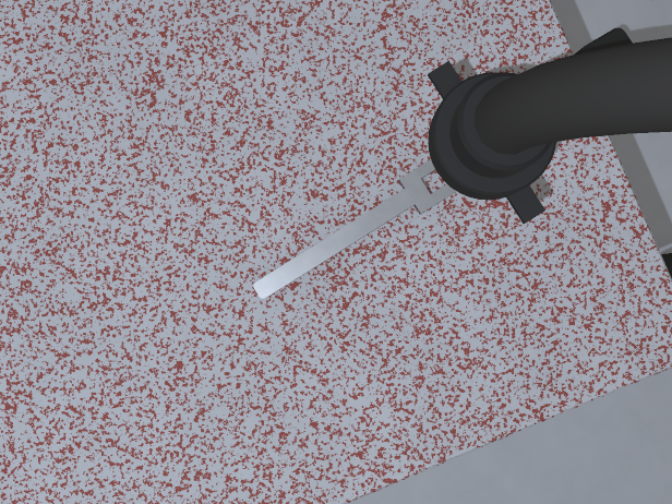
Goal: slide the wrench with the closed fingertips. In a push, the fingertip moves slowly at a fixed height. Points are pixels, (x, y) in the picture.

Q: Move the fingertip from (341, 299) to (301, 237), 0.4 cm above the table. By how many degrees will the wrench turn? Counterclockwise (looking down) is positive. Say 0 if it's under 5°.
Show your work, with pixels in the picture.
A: In the picture, it goes mostly up.
The center of mass is at (360, 227).
The push's line passes left of the center of mass.
Pushing up, left of the center of mass, turns it clockwise.
Answer: -21
